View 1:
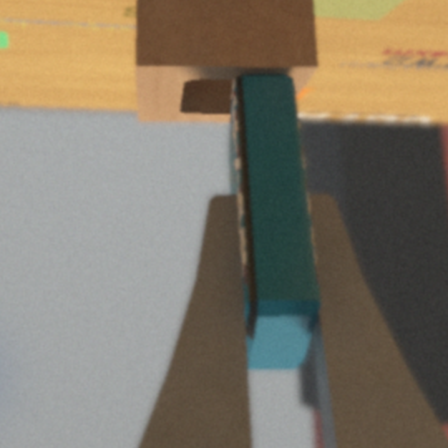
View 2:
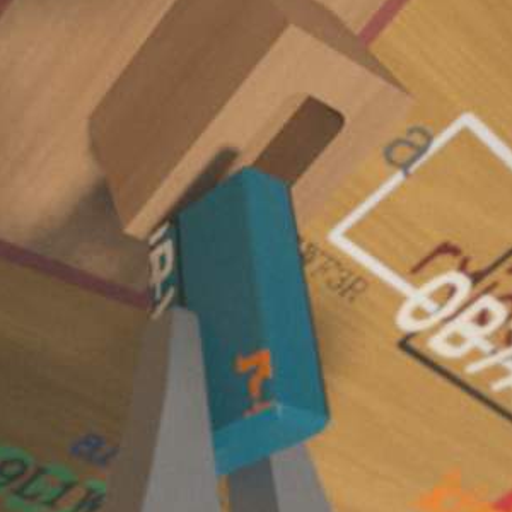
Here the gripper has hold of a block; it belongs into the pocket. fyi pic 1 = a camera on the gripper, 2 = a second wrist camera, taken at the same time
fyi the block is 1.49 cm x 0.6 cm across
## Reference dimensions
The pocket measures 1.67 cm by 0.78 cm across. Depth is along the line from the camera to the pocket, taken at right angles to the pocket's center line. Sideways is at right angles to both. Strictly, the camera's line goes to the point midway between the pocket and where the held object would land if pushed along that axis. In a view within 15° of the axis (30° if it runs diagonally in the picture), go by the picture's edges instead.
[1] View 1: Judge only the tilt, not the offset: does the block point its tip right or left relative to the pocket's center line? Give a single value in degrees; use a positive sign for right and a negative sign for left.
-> -2
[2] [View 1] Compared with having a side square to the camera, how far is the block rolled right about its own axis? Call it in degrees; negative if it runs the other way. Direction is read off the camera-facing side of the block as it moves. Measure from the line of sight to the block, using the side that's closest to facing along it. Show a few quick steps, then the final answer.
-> Across its tip, its midline runs from x=238, y=110 to x=279, y=110
Square to the camera, that would run from x=238, y=111 to x=279, y=108
So it's rolled about 6° right
So: 6
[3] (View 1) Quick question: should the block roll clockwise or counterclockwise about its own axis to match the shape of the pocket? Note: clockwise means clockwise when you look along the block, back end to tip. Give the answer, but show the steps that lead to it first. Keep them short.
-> Across its tip, its midline runs from x=238, y=110 to x=279, y=110
Matched to the pocket, that would run from x=238, y=109 to x=279, y=110
So it's rolled about 2° counterclockwise
So: clockwise
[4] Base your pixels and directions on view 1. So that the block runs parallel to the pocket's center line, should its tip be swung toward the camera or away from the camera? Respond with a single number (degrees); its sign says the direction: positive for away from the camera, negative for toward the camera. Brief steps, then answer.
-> If it were straight, the block would be seen about 78° from end-on
It's seen about 58° from end-on
Its back end leans 78 - 58 = 20° toward the camera, so its tip points away from the camera
So: -20
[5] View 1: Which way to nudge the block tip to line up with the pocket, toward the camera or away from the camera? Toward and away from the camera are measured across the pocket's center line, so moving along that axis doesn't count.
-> away
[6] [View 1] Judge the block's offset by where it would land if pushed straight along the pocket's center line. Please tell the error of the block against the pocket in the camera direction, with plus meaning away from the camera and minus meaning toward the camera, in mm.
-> -4.8 mm
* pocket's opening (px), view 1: x=216, y=98
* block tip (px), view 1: x=258, y=110
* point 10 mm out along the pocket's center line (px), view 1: x=218, y=193
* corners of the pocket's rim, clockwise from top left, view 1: x=184, y=79, x=261, y=79, x=244, y=114, x=178, y=113
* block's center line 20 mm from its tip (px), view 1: x=275, y=311
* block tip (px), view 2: x=216, y=206
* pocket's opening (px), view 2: x=270, y=166
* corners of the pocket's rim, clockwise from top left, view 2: x=295, y=86, x=351, y=118, x=247, y=238, x=190, y=213
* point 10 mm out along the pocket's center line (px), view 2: x=310, y=233
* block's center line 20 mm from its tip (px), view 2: x=237, y=418
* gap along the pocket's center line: 2.4 mm
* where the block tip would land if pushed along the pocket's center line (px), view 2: x=208, y=190
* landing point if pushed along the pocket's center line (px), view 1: x=257, y=87
